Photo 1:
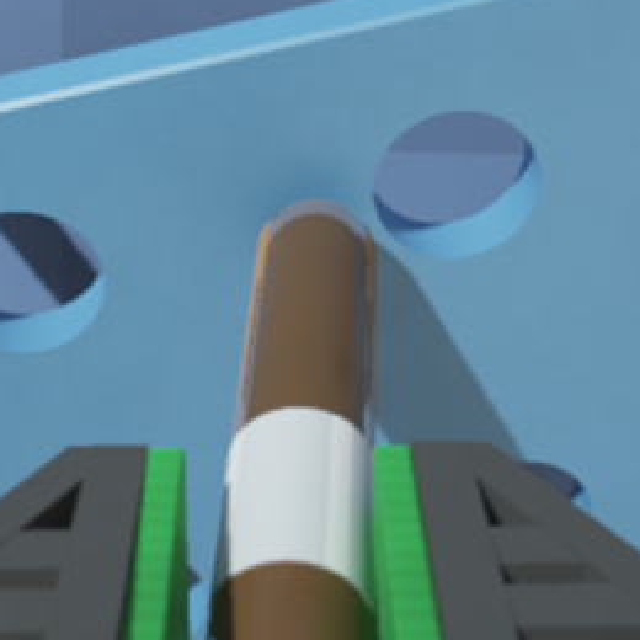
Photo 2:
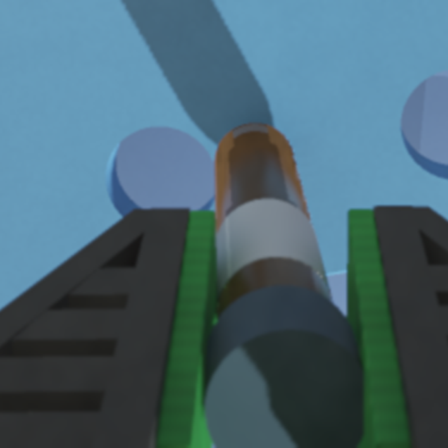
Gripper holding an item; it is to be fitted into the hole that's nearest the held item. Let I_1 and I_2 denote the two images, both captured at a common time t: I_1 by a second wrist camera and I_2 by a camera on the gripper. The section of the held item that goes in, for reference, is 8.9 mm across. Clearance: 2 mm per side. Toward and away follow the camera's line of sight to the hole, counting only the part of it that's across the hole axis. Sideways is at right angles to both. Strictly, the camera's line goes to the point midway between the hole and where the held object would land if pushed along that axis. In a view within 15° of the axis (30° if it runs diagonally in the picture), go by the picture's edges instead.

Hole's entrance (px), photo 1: [456, 186]
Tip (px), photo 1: [317, 246]
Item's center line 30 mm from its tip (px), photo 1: [297, 524]
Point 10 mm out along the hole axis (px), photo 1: [481, 255]
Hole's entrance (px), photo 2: [161, 180]
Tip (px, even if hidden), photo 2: [254, 159]
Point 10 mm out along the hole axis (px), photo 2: [144, 213]
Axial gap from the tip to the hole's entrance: 2.2 mm
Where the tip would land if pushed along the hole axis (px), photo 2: [255, 152]
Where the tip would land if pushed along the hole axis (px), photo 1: [314, 231]
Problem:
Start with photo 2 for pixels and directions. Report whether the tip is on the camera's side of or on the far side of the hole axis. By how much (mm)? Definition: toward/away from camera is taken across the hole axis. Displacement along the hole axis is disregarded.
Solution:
Camera's side, 7.2 mm
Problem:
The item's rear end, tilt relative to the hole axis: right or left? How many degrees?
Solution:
Right, 7°
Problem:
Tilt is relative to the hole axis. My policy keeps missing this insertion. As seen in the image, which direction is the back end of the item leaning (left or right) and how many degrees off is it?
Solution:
Right, 7 degrees
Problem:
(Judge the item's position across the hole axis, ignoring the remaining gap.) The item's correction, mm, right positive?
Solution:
-8.8 mm
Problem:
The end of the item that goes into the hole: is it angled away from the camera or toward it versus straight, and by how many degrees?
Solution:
Away from the camera, 4°
